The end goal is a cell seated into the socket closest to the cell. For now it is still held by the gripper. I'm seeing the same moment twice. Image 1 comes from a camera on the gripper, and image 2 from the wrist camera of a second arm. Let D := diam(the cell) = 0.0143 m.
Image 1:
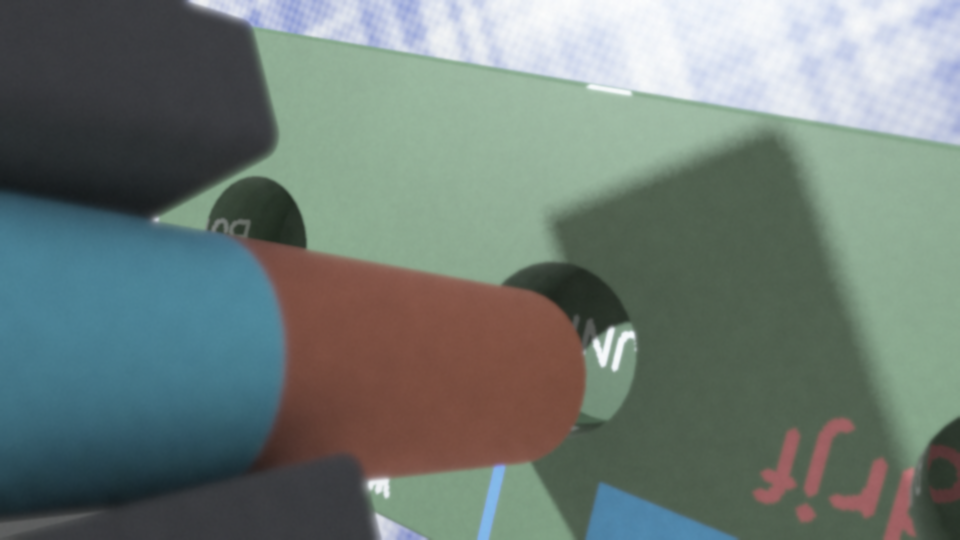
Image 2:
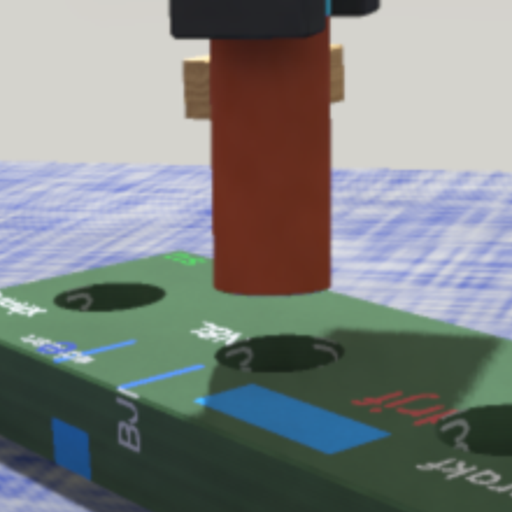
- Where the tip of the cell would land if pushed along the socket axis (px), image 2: (275, 356)
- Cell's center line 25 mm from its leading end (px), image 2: (270, 79)

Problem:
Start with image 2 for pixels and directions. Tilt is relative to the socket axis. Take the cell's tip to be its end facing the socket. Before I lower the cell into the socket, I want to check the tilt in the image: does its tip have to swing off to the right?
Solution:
Yes
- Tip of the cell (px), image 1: (511, 375)
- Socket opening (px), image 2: (279, 352)

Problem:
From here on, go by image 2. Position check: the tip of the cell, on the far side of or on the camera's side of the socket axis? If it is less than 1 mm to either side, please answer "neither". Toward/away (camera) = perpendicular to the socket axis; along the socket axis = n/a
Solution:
Camera's side
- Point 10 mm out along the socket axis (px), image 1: (496, 358)
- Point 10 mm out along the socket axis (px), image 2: (276, 273)
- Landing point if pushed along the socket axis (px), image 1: (557, 366)

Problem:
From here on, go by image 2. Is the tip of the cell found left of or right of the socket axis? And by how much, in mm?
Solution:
Left, 0.5 mm
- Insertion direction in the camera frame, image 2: [0.05, 0.96, 0.26]
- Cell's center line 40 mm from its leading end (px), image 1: (54, 358)
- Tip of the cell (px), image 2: (272, 289)
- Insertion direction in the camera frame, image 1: [0.52, 0.00, 0.85]

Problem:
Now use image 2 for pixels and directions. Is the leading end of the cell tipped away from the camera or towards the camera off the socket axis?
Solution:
Towards
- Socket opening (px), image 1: (552, 349)

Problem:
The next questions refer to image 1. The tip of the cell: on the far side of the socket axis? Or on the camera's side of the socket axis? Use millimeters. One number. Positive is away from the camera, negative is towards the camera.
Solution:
-0.2

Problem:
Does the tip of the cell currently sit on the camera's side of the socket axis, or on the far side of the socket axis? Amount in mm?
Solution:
Camera's side, 0.2 mm
